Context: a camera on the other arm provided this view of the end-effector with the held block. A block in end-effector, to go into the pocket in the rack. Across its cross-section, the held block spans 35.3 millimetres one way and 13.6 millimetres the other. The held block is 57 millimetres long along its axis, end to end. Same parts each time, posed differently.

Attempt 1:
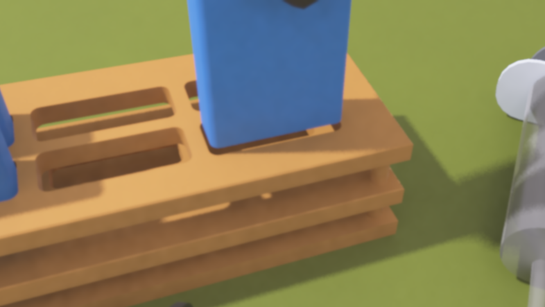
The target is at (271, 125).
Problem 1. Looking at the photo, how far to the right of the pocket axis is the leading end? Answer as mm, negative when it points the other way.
0

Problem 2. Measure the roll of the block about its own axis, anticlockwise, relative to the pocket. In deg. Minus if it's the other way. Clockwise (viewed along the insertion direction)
0
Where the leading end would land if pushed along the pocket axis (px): (272, 125)

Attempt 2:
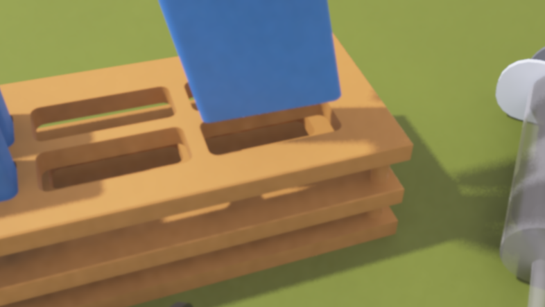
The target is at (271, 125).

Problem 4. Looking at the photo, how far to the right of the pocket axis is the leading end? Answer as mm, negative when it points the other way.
0

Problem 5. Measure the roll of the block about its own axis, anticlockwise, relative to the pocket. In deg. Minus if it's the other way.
-15
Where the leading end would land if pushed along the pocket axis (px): (271, 125)

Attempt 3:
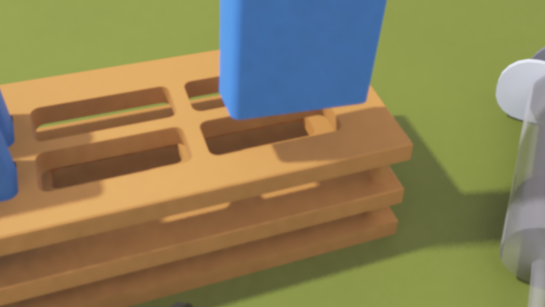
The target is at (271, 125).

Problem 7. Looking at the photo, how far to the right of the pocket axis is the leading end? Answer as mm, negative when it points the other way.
+6

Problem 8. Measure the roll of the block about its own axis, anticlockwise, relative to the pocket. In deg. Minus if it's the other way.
0
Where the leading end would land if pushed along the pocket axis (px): (293, 134)

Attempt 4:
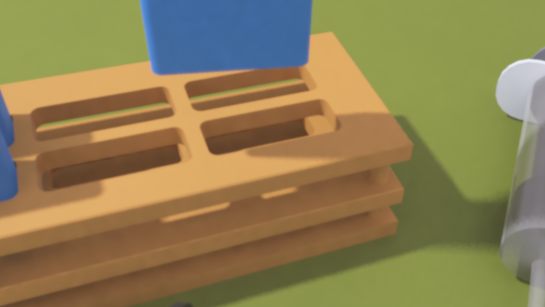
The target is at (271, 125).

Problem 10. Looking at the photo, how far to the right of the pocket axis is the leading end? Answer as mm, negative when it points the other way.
-10

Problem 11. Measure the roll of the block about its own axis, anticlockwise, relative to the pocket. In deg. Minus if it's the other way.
-10
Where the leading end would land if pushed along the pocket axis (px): (235, 135)

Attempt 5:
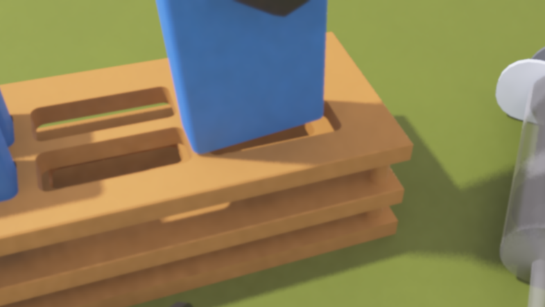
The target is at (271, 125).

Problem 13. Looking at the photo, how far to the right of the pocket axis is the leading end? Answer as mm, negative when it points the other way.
-5

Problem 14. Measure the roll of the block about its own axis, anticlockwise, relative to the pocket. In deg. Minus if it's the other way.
+3
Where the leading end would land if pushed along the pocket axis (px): (253, 126)

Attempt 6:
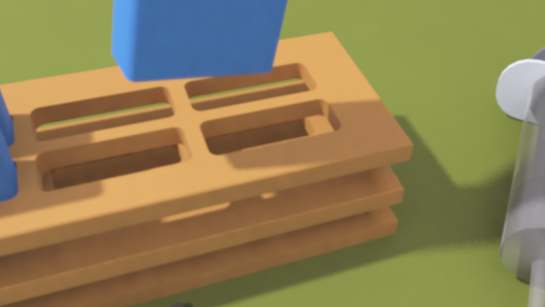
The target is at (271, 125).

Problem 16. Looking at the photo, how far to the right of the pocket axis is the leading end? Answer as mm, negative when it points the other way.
-18

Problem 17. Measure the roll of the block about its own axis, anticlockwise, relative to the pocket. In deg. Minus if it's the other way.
+8
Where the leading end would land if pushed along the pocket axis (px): (203, 136)

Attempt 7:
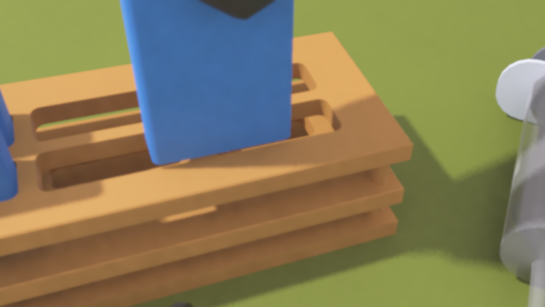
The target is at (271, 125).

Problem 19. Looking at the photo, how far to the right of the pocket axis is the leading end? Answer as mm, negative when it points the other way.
-14

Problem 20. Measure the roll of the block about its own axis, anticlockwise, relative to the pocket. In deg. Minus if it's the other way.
0
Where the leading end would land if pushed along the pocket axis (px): (219, 138)

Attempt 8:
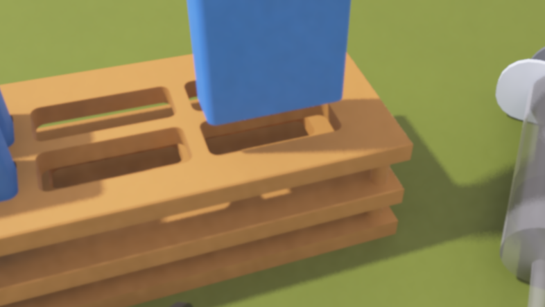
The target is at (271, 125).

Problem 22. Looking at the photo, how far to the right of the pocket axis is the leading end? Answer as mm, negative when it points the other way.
0

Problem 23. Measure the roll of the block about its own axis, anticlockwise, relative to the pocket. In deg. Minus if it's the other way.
0
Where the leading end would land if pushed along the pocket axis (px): (271, 125)
